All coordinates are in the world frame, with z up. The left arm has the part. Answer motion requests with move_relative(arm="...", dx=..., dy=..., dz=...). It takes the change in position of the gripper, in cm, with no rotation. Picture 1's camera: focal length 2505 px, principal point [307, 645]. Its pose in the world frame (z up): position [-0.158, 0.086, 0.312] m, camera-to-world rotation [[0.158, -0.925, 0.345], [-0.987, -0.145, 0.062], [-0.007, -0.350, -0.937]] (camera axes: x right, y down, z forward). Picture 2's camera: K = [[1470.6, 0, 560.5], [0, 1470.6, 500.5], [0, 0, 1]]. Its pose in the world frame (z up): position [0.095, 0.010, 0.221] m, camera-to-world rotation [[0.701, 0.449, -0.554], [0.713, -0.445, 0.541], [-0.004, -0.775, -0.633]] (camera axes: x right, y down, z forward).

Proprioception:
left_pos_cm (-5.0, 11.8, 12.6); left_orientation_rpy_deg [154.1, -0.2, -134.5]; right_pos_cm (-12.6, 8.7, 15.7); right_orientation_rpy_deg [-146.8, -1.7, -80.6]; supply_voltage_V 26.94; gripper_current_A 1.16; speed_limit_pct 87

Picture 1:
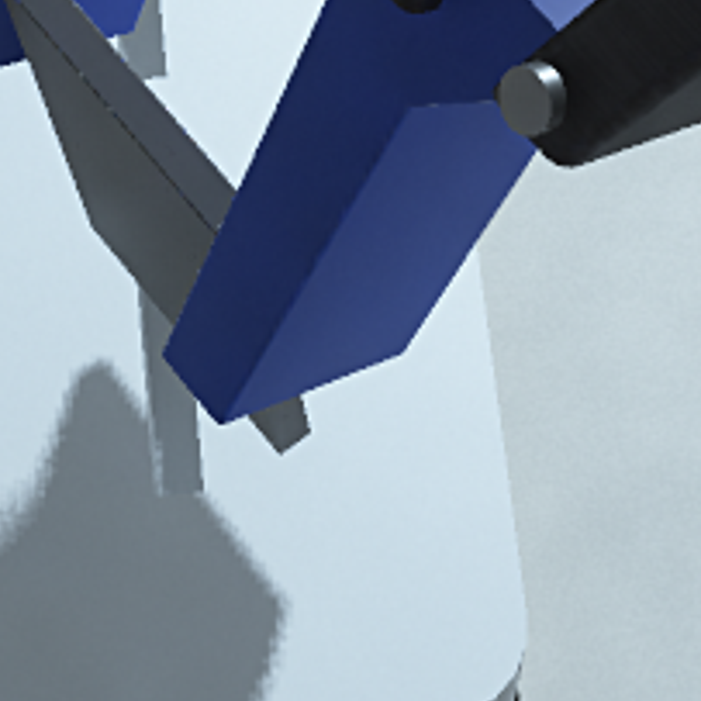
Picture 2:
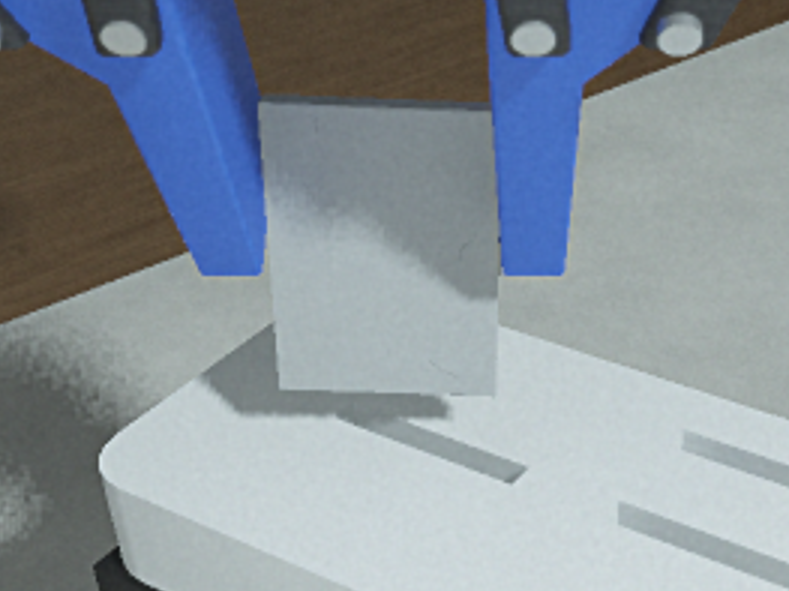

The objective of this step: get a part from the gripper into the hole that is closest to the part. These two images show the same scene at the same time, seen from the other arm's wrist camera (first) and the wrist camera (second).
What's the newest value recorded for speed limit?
87%
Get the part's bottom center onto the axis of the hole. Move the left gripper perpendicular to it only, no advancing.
move_relative(arm="left", dx=0.3, dy=0.4, dz=0.0)
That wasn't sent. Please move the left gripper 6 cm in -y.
move_relative(arm="left", dx=0.0, dy=-6.0, dz=0.0)
